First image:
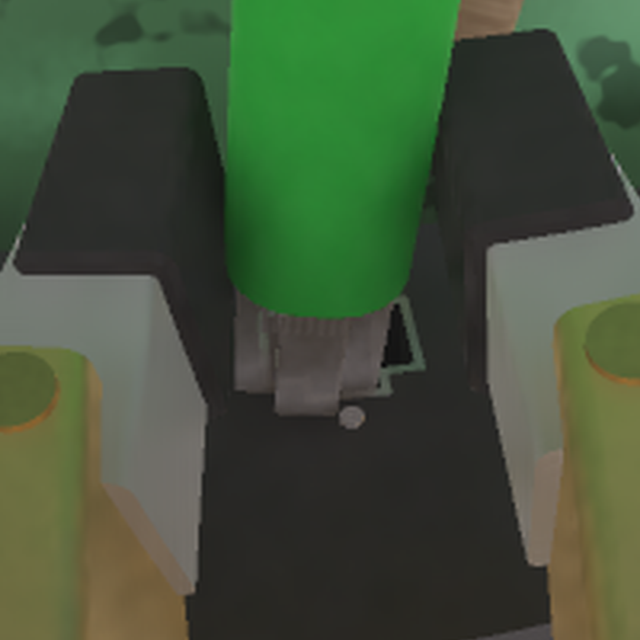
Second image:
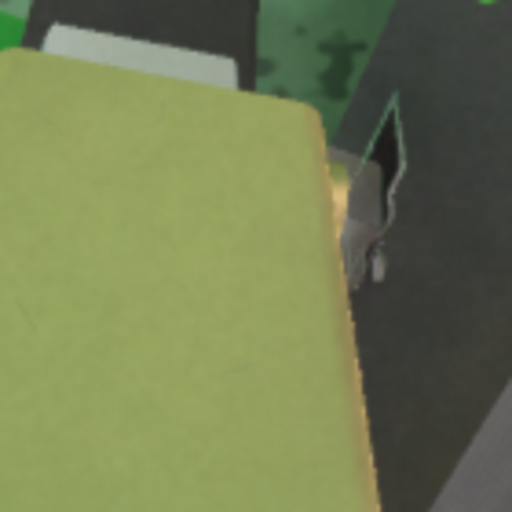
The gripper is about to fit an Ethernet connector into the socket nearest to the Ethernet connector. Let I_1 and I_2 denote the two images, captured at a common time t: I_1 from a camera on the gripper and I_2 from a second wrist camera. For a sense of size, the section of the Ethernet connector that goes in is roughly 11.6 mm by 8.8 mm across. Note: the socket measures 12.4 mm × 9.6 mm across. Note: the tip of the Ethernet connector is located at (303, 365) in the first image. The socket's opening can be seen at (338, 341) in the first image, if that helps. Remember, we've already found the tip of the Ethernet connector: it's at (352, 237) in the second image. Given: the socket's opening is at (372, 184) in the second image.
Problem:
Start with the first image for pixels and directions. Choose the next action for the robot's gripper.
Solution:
Swing the Ethernet connector's tail end 7.4° left, pivoting on its tip. Turn it 4.7° counterclockwise, as seen from its tail end. Move the Ethernet connector 3.2 mm right and 3.2 mm to the far side. Then push it straight in.
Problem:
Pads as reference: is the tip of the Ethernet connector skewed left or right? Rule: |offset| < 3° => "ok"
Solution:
Left
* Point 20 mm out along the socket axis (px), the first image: (326, 184)
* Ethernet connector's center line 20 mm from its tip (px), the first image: (320, 205)
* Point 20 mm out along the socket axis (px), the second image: (150, 129)
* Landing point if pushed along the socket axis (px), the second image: (362, 239)
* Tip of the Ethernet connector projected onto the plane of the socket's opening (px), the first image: (304, 371)
